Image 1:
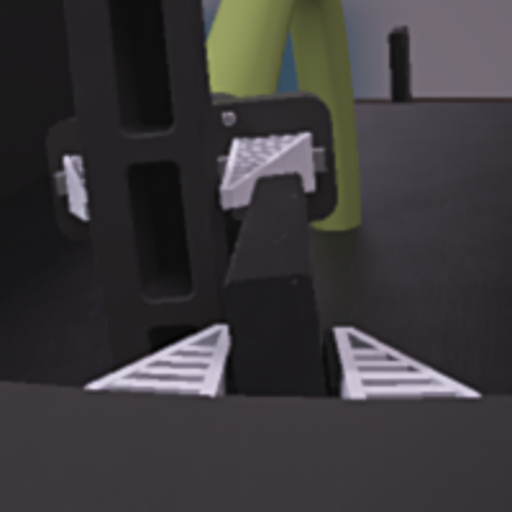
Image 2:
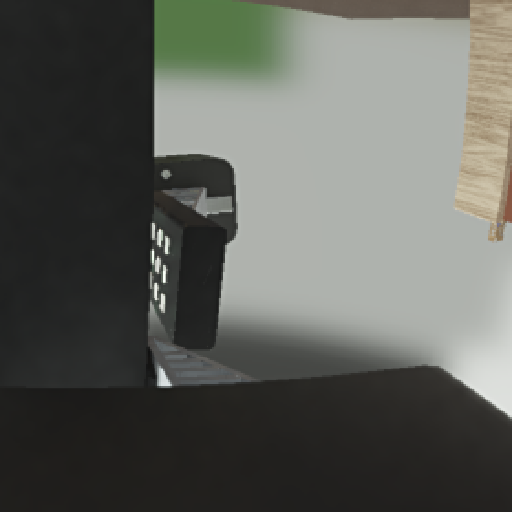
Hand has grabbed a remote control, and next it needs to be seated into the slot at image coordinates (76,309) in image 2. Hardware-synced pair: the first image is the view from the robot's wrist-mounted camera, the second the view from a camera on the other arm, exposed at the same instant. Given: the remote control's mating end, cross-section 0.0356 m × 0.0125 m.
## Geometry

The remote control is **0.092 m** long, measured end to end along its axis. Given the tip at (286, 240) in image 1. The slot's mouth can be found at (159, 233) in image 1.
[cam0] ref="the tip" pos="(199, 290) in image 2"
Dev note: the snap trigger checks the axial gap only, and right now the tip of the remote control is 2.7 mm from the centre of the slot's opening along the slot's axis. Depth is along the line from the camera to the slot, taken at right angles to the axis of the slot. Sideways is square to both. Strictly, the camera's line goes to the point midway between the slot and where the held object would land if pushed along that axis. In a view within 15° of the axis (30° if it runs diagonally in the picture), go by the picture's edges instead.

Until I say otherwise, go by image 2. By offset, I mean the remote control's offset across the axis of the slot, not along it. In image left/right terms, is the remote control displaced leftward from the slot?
No
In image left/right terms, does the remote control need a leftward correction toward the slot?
Yes
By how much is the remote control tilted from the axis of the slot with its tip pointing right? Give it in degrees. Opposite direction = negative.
0.0
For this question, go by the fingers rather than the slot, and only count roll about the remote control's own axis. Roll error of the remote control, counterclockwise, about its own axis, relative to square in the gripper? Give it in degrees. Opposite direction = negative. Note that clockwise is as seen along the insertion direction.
8.0
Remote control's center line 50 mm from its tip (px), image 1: (284, 301)
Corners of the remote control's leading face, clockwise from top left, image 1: (254, 176), (302, 171), (317, 301), (271, 306)
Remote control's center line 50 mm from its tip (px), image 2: (166, 251)
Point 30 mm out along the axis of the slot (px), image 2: (74, 279)
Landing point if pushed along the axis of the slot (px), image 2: (202, 293)
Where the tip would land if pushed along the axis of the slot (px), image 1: (286, 238)
